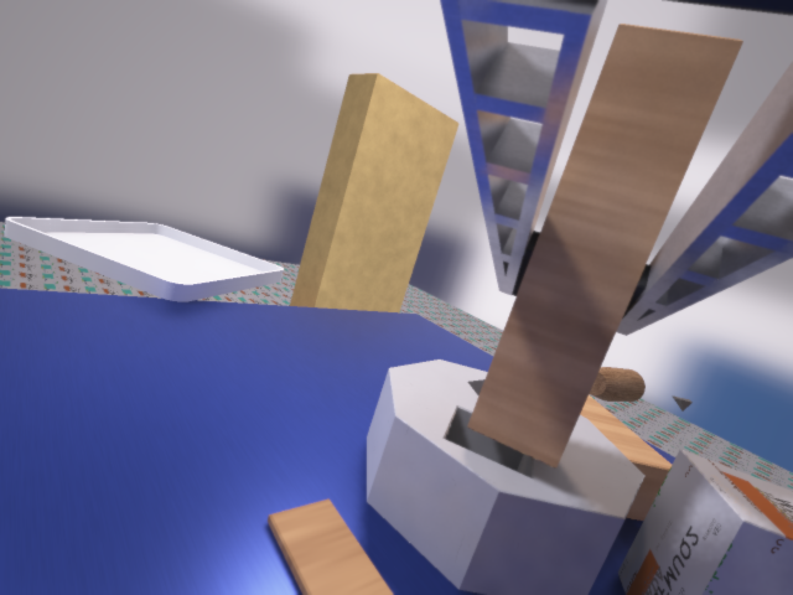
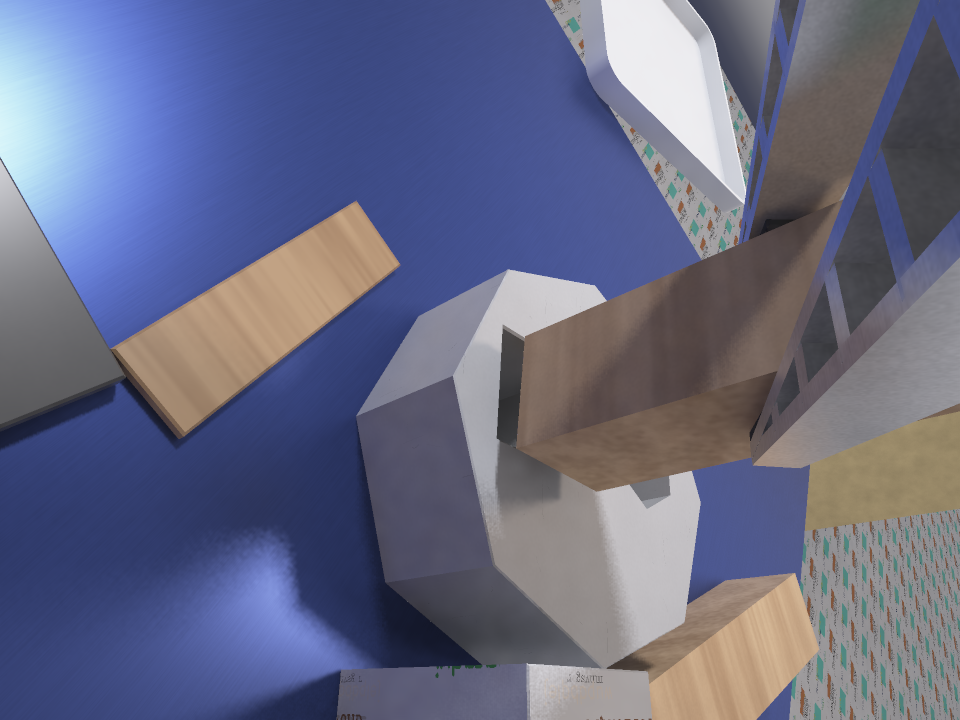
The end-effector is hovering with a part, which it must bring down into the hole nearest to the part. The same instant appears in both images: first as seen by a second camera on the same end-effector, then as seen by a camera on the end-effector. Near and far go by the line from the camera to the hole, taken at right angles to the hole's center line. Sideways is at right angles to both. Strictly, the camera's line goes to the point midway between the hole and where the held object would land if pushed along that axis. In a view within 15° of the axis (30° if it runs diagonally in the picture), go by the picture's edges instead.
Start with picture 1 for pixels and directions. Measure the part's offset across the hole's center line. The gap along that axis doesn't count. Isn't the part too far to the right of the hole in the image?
Yes
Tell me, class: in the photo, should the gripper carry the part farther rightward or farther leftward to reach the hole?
It should carry it farther leftward.
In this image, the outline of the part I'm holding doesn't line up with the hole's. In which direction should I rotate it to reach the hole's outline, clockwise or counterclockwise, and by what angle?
Counterclockwise, 3.1°.
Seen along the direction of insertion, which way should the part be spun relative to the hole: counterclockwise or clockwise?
It should be spun counterclockwise.
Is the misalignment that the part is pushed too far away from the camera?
No
